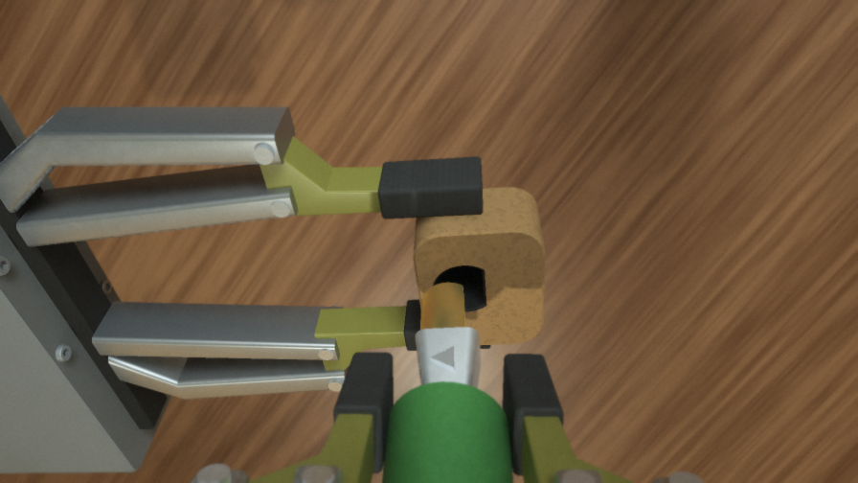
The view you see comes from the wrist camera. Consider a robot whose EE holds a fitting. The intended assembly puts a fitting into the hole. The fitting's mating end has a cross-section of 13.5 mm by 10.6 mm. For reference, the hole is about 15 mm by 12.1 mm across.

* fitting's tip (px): (448, 301)
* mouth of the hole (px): (464, 289)
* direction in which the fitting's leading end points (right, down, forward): [0.03, -0.64, 0.77]
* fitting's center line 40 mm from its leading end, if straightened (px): (448, 445)
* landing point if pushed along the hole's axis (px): (448, 290)
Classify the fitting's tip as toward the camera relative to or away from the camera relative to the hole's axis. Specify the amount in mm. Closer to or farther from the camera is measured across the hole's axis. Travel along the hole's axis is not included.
away, 0.3 mm
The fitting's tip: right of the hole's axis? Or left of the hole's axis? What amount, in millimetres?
left, 4.0 mm
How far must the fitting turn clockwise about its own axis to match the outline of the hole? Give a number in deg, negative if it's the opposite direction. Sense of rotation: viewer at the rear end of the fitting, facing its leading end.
0
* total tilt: 0°
